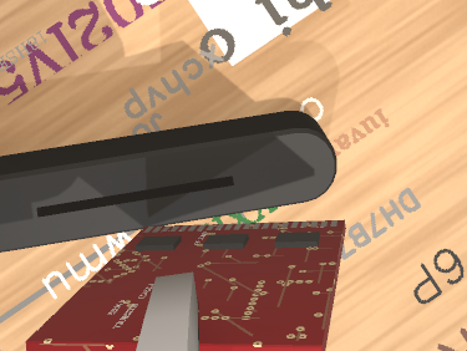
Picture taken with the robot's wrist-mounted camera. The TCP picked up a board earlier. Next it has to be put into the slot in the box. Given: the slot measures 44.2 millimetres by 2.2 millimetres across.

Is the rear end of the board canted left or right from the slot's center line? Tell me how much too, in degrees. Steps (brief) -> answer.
Leading end at [241, 227]
30 mm back along its center line: [204, 287]
If it were straight, that would be at [262, 325]
The difference has a component of 55.1 px left
At about 5.97 px/mm, that's 55.1 / 5.97 = 9.2 mm
Its rear end leans asin(9.2 / 30) = 18° that way, so its leading end points right
Answer: Left, 18°
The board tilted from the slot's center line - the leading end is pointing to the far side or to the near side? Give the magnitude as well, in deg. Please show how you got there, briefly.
Leading end at [241, 227]
30 mm back along its center line: [204, 287]
If it were straight, that would be at [262, 325]
The difference has a component of 35.2 px to the near side
At about 5.99 px/mm, that's 35.2 / 5.99 = 5.9 mm
Its rear end leans asin(5.9 / 30) = 11° that way, so its leading end points to the far side
Answer: Far side, 11°
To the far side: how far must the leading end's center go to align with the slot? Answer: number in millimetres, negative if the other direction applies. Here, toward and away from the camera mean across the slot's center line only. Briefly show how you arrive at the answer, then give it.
Leading end at [241, 227], slot at [135, 196]
Gap along the axis ≈ 7.8 mm
Pushed straight in, it lands at [237, 208]
Its miss has a component of 19.8 px to the far side
Scale that way ≈ 4.47 px/mm
Offset = 19.8 / 4.47 = 4.4 mm
Answer: -4.4
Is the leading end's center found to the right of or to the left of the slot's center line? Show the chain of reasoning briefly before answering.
Leading end at [241, 227], slot at [135, 196]
Gap along the axis ≈ 7.8 mm
Pushed straight in, it lands at [237, 208]
Its miss has a component of 100.8 px right
Scale that way ≈ 4.47 px/mm
Offset = 100.8 / 4.47 = 22.6 mm
Answer: Right
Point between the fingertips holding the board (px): [182, 318]
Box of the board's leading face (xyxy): [146, 219, 344, 234]
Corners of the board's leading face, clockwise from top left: [146, 226], [343, 219], [344, 228], [147, 234]
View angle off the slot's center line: 26°
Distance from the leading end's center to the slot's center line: 23.0 mm
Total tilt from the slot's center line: 21°
